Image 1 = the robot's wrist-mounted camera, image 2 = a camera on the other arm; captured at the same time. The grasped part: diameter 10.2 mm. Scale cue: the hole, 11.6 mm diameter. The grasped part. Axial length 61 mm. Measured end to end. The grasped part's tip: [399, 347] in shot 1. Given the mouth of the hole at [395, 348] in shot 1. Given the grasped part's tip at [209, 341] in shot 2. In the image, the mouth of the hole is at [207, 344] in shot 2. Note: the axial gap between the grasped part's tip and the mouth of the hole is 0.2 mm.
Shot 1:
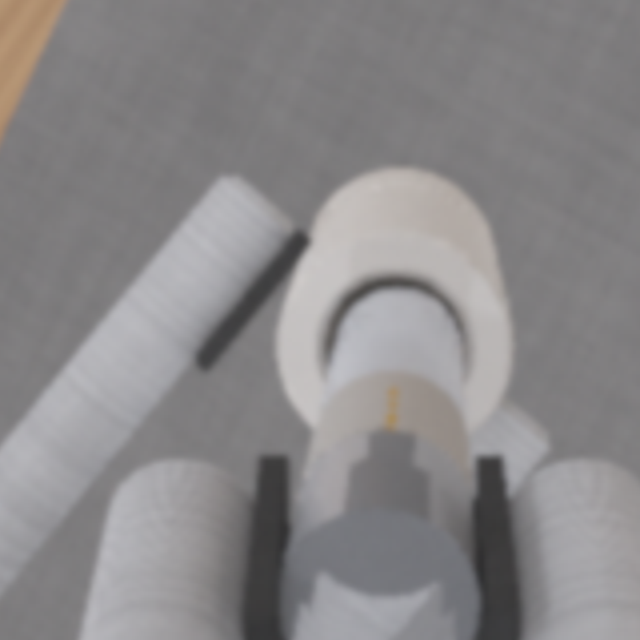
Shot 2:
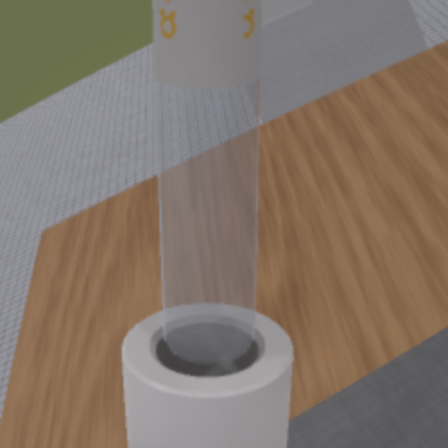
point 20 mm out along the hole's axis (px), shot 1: [391, 408]
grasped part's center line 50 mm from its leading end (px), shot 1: [383, 538]
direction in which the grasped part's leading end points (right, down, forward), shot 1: [0.00, -0.10, 1.00]
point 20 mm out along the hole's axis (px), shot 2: [207, 176]
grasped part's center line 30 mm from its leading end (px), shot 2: [207, 78]
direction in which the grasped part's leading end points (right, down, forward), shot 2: [0.01, 0.88, 0.48]
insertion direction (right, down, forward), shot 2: [0.00, 0.88, 0.48]
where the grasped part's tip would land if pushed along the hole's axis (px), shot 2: [209, 342]
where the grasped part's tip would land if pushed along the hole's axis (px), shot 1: [399, 347]
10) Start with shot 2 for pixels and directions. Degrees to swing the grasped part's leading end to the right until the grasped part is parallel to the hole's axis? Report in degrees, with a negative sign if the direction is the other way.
0
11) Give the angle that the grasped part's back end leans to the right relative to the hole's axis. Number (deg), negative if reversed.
0
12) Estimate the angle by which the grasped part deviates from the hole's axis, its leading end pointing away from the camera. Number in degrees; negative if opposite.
0
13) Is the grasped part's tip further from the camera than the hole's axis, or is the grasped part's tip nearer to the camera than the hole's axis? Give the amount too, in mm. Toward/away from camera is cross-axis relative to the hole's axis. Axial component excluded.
further, 0.2 mm
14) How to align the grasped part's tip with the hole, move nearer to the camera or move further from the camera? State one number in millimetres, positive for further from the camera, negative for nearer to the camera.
-0.2
